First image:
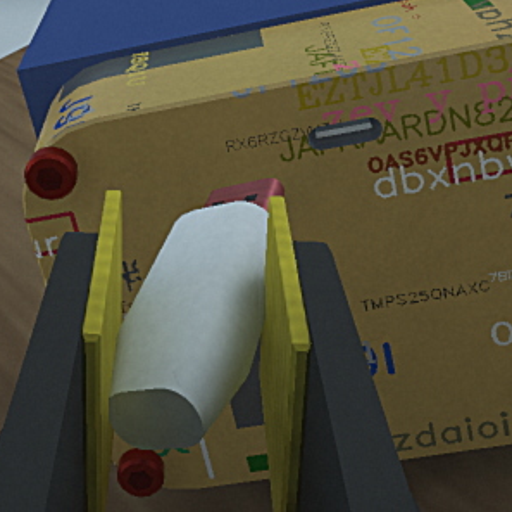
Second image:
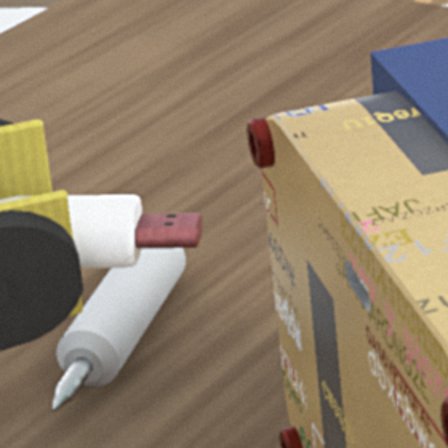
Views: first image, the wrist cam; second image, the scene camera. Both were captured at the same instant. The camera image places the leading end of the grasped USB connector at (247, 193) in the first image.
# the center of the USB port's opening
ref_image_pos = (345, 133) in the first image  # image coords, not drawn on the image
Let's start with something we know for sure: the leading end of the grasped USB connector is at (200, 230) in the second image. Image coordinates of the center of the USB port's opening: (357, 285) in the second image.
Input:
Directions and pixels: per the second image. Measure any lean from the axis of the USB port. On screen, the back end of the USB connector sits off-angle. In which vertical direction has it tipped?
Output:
Up
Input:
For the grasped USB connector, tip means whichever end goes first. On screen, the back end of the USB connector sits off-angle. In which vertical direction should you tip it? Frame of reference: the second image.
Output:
Down
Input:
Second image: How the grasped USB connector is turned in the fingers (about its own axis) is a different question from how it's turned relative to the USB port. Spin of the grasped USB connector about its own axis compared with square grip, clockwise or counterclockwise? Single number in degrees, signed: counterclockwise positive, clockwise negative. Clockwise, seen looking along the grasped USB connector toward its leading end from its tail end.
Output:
+27
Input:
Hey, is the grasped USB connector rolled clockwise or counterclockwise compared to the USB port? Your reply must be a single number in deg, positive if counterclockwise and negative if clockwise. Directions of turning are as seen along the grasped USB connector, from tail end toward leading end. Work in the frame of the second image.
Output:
+12
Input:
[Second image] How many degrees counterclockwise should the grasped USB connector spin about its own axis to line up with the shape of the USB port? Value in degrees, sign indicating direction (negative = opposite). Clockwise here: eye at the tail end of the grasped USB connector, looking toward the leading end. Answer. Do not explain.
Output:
-12
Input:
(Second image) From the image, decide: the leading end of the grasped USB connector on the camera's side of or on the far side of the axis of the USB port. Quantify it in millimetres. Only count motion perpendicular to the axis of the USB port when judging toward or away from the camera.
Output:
Far side, 8 mm
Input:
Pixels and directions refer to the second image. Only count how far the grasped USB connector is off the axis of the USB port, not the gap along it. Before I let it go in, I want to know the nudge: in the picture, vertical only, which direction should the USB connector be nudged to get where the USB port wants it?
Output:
Down
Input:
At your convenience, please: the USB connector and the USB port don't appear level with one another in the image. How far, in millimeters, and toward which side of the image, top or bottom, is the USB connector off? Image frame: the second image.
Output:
Toward the top, 10 mm
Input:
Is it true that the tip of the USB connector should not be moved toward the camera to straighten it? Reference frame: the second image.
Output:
Yes
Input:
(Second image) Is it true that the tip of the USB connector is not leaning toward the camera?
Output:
No
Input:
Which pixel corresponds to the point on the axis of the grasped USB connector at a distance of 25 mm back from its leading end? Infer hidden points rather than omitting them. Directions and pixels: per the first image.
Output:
(162, 397)
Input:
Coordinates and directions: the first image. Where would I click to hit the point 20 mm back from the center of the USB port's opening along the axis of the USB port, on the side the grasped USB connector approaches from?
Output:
(386, 249)
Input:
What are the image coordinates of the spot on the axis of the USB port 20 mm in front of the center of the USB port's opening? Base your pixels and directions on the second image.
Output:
(181, 324)
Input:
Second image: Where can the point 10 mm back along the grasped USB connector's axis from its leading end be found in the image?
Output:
(110, 231)
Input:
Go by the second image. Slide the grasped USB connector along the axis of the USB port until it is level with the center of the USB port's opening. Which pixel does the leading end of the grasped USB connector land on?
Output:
(322, 204)
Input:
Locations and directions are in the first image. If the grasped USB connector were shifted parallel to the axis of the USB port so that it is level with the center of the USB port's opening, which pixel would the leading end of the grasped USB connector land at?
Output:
(238, 118)
